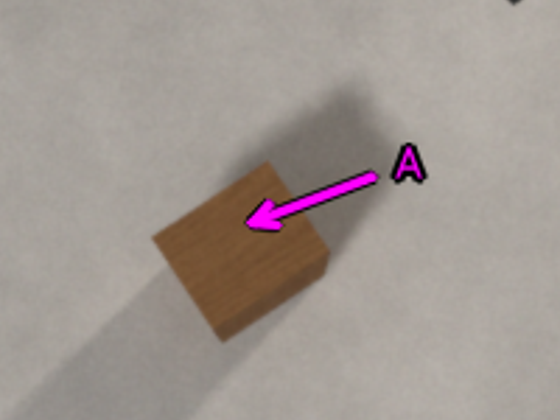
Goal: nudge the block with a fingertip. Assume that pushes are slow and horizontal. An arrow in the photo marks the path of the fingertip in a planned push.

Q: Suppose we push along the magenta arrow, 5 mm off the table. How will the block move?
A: It slides, and turns counterclockwise by about 20° (seen from above).
